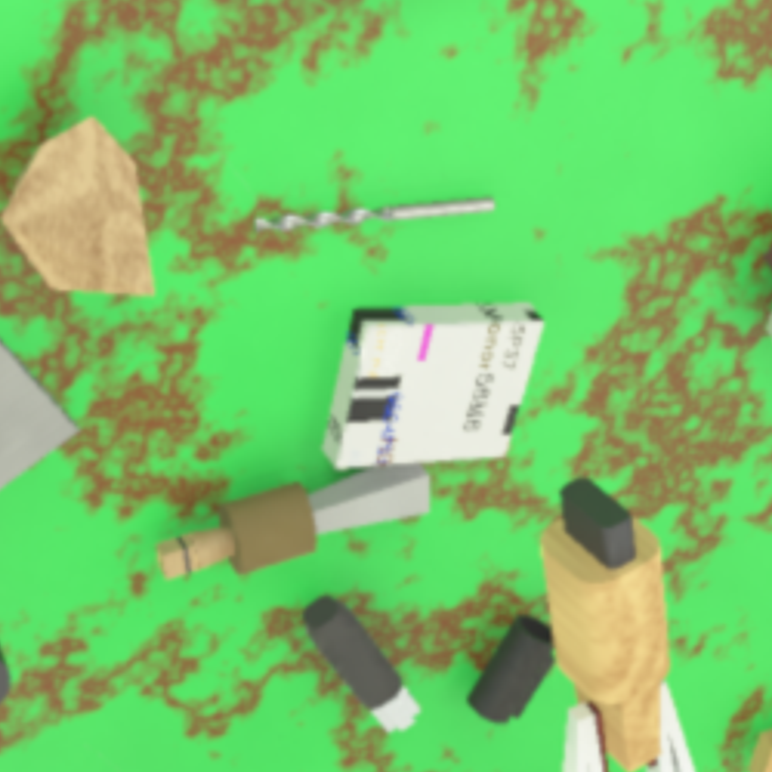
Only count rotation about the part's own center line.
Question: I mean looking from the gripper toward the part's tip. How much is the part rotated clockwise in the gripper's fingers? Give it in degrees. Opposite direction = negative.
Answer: 8
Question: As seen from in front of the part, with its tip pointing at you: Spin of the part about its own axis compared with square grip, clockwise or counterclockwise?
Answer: counterclockwise
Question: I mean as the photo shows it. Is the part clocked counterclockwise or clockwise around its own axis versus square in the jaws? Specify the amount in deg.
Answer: 8° counterclockwise
